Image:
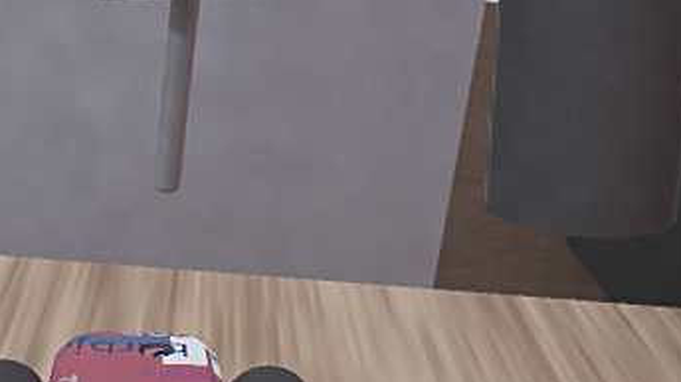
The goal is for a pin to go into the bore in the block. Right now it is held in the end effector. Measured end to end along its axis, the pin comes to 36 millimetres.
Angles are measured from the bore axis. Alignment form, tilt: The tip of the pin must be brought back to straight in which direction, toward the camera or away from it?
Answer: The tip must be brought back 5° toward the camera.
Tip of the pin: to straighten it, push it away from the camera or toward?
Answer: Toward
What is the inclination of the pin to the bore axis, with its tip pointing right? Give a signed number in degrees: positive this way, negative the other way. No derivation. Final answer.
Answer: -4
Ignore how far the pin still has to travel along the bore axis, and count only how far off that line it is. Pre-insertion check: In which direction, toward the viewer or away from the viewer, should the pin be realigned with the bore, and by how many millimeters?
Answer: Toward the viewer, 4.7 mm
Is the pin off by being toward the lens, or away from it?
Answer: Away from the lens, 4.7 mm.
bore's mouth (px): (156, 349)
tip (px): (165, 190)
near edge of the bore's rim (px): (156, 356)
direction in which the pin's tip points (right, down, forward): [-0.09, 0.96, 0.28]
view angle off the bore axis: 69 degrees
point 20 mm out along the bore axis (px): (160, 217)
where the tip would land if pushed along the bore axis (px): (161, 338)
